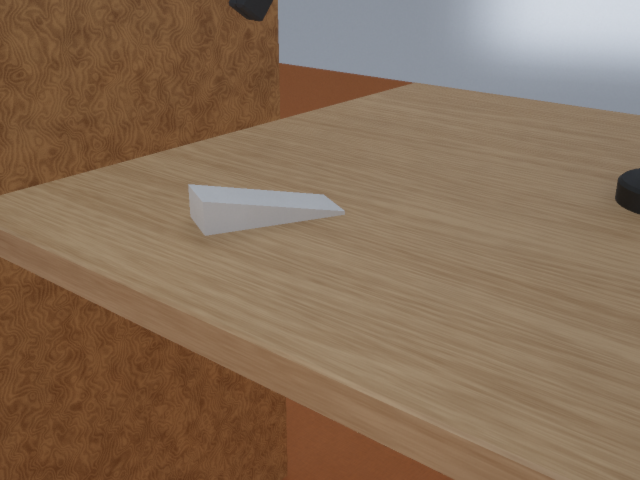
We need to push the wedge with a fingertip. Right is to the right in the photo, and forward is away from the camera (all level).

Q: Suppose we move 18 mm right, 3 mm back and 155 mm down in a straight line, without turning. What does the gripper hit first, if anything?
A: The wedge
